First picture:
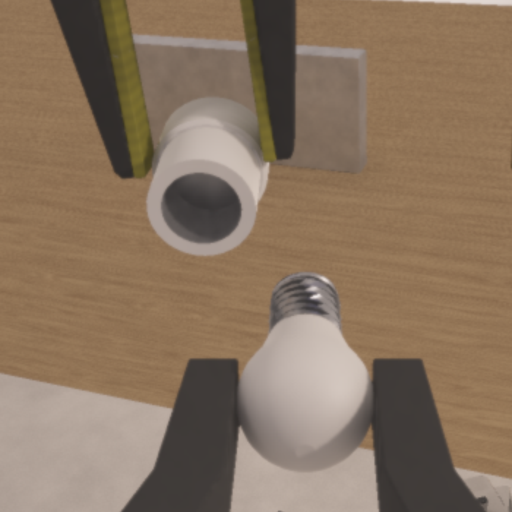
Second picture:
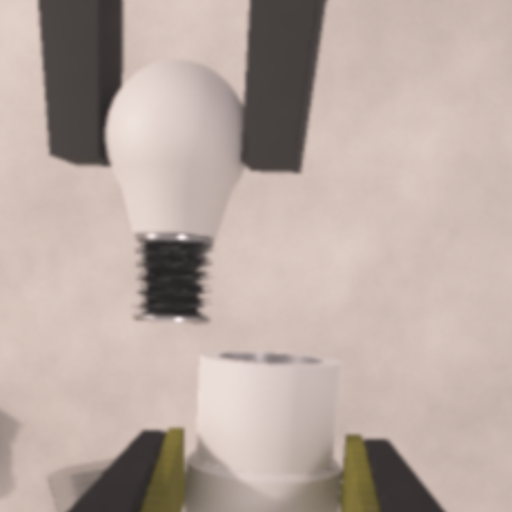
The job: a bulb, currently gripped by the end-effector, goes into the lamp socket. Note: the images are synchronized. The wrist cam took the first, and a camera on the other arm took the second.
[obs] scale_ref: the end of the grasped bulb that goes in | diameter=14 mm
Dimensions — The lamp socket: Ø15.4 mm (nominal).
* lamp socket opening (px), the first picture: (201, 208)
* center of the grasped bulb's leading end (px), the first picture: (305, 298)
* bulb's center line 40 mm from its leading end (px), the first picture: (305, 448)
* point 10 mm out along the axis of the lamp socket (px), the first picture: (195, 235)
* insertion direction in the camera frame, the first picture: [0.00, -0.50, 0.87]
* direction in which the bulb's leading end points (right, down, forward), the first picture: [-0.01, -0.54, 0.84]
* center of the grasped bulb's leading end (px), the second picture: (171, 321)
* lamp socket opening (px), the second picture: (270, 358)
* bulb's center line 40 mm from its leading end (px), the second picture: (180, 67)
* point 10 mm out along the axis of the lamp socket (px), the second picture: (275, 288)
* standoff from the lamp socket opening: 3 mm
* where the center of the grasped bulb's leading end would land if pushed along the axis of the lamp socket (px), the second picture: (171, 340)
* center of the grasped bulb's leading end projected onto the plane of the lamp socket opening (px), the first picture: (305, 289)
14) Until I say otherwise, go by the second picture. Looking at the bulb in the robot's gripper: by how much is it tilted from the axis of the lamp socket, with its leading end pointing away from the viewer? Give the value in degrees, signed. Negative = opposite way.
-3
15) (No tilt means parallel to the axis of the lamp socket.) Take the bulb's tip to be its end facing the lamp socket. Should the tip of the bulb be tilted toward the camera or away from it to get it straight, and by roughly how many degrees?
Away from the camera, 3°
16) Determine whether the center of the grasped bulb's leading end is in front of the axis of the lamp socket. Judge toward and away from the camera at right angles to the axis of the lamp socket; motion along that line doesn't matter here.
no
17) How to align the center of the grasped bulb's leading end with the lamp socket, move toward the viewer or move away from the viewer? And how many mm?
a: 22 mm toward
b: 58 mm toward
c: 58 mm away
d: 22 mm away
a
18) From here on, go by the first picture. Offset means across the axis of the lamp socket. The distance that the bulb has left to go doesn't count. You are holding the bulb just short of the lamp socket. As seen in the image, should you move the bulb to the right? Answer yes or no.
No
